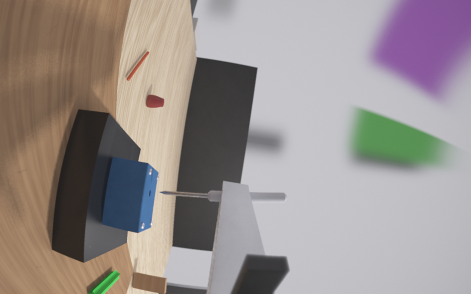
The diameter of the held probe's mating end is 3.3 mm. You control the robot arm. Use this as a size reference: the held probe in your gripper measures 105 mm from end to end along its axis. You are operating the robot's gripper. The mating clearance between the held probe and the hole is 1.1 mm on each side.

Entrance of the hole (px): (150, 193)
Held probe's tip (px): (159, 192)
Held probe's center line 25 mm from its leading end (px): (189, 194)
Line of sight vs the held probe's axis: 76 degrees
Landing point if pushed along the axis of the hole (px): (150, 190)
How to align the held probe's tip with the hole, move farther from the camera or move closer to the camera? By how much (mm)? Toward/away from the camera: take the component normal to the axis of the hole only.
Hard to tell from this view: probably between 3 mm closer and 12 mm farther. A closer look or another angle would help.
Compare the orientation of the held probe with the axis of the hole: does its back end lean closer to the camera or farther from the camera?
Closer
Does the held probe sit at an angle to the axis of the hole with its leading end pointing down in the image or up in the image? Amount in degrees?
4 degrees down
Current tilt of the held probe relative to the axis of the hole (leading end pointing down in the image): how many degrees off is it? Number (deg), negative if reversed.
4
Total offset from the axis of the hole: 2 mm
